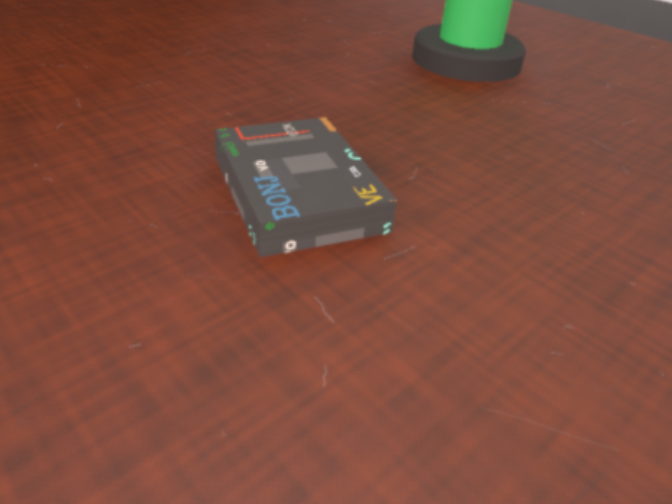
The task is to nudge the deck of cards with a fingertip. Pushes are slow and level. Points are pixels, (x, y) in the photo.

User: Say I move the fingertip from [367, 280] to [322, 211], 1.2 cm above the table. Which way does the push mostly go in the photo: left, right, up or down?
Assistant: up

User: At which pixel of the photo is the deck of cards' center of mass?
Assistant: [297, 177]

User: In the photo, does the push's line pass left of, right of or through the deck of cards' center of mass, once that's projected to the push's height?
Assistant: Through it

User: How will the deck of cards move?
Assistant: It slides along with almost no turn.
